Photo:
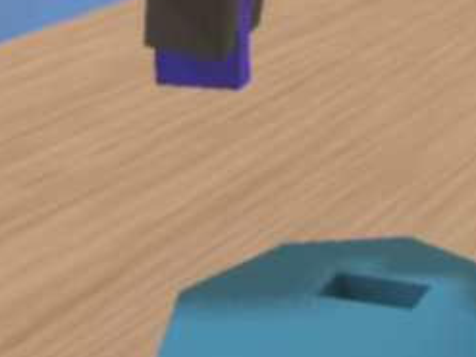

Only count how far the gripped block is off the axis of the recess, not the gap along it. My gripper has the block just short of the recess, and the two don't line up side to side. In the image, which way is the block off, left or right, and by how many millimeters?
Left, 31.4 mm

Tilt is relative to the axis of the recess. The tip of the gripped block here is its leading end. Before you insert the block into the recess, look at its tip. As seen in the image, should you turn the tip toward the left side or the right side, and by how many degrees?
The right side, 5 degrees

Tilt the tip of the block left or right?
Right

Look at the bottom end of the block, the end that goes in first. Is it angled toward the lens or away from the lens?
toward

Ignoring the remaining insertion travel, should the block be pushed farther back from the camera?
No.

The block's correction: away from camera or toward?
Toward the camera.
